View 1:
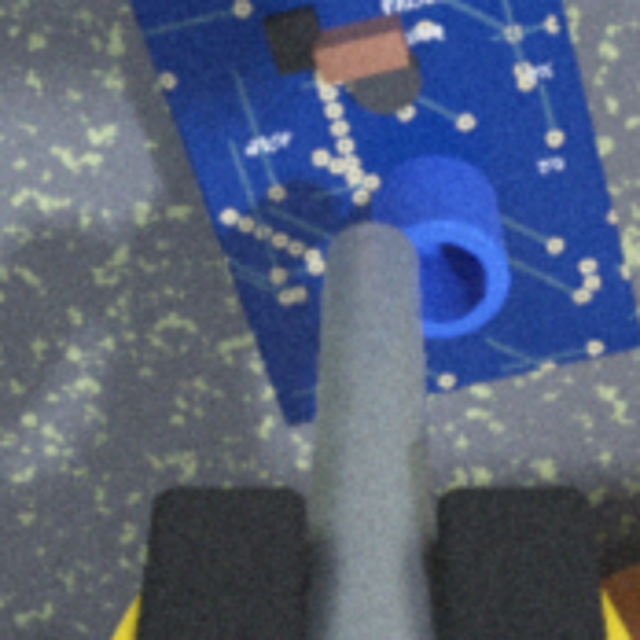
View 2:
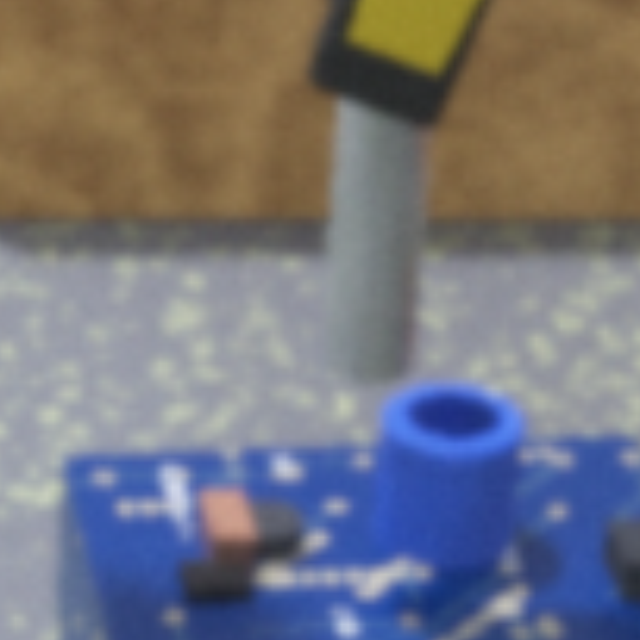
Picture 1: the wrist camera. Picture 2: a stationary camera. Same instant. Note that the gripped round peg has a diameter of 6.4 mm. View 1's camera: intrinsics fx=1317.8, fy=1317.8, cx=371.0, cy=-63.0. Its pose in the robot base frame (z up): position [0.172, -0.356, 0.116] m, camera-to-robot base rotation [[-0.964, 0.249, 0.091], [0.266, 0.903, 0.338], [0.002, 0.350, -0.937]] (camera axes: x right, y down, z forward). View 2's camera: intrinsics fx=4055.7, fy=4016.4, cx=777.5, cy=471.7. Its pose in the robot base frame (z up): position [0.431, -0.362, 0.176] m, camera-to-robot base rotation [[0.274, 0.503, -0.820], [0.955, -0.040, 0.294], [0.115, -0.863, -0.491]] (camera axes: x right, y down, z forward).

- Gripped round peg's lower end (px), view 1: (371, 263)
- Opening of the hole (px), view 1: (440, 283)
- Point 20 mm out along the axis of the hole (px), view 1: (457, 480)
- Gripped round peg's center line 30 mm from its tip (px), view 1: (371, 633)
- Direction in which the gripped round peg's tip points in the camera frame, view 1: [0.00, -0.35, 0.94]
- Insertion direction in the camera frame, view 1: [0.00, -0.35, 0.94]
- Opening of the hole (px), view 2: (454, 416)
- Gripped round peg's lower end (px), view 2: (368, 362)
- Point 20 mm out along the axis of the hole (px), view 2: (476, 169)
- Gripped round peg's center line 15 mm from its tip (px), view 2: (381, 172)
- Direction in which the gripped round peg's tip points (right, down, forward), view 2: [-0.11, 0.86, 0.49]
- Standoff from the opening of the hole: 6.6 mm
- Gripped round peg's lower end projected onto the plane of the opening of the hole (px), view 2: (362, 442)
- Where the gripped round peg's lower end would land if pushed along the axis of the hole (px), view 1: (371, 210)

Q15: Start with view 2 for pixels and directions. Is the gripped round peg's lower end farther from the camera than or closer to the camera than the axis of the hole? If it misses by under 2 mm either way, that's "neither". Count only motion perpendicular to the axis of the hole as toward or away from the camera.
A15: Closer

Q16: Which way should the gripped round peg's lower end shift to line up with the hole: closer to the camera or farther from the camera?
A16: Farther

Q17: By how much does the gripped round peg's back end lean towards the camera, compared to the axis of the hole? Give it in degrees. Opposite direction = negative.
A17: +0.1

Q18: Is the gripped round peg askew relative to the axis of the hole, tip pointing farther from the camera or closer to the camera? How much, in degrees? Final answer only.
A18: Farther, 0.1°

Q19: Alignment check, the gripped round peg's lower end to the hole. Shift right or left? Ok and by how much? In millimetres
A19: Right, 6.4 mm

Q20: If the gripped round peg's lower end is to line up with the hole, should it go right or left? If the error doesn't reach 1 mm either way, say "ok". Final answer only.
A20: Right

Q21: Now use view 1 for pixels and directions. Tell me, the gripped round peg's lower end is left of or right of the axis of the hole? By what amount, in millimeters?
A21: Left, 4.8 mm

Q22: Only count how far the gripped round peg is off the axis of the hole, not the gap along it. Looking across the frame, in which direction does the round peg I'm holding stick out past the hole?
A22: To the left.

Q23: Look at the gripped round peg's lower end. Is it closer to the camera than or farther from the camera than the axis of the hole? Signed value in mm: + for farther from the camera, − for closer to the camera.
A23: -6.5

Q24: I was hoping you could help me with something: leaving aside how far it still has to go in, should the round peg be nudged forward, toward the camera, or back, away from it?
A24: back
